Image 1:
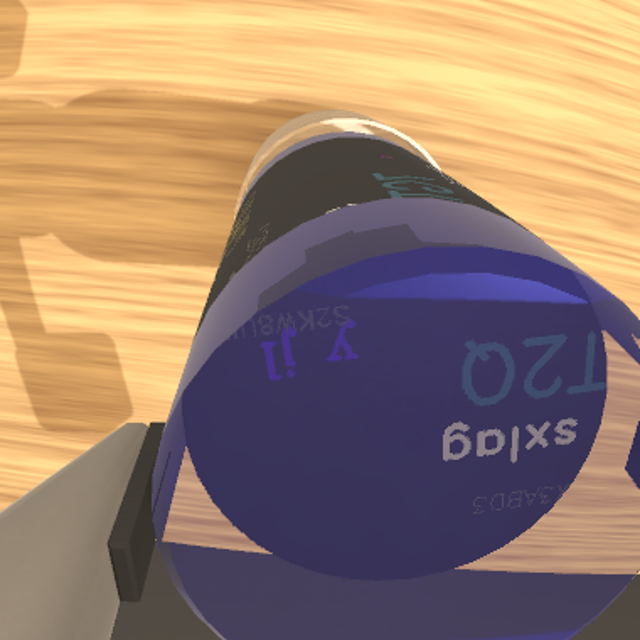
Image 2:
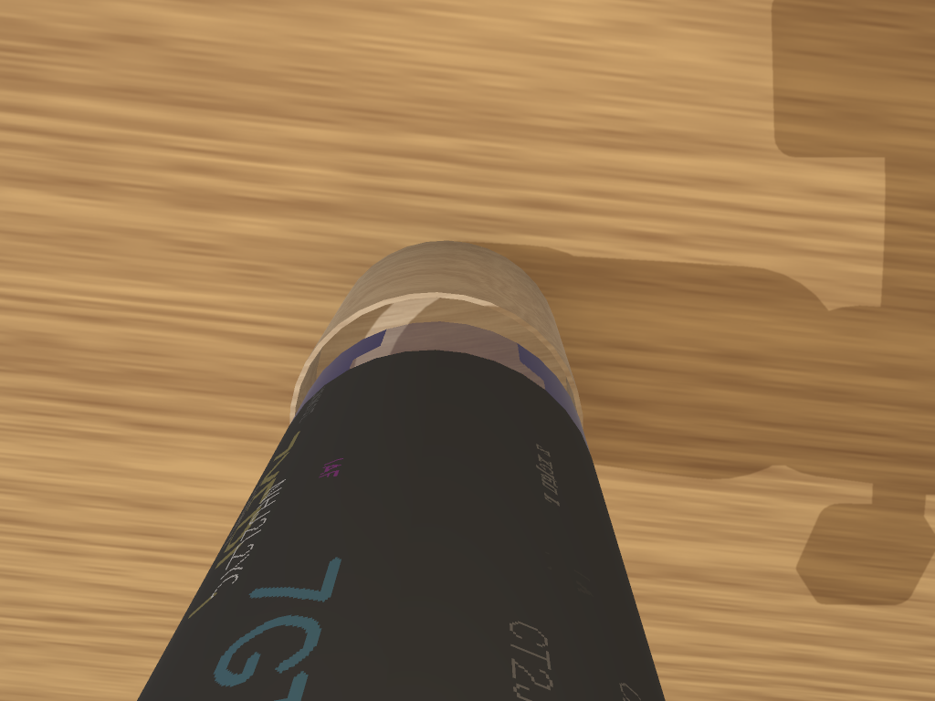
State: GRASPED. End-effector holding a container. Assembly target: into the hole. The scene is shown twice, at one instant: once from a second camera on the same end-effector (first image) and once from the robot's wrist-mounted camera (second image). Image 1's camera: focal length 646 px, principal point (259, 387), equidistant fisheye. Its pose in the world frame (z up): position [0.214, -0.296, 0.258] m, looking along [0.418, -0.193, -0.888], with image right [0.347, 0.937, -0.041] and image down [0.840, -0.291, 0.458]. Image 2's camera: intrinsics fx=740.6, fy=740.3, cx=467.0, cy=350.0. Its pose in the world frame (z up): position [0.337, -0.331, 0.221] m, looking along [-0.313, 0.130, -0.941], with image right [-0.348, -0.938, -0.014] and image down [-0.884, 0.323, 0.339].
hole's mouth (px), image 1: (346, 231)
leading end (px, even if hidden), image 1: (345, 240)
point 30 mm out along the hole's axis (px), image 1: (356, 256)
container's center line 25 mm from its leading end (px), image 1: (353, 264)
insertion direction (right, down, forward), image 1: [0.04, -0.46, 0.89]
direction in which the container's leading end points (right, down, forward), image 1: [0.04, -0.46, 0.89]
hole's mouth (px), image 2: (436, 434)
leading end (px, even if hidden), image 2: (439, 456)
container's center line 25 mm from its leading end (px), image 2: (433, 516)
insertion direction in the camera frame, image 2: [0.01, -0.34, 0.94]
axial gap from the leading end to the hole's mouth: 11.7 mm
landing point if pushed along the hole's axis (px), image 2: (441, 433)
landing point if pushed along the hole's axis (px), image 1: (342, 231)
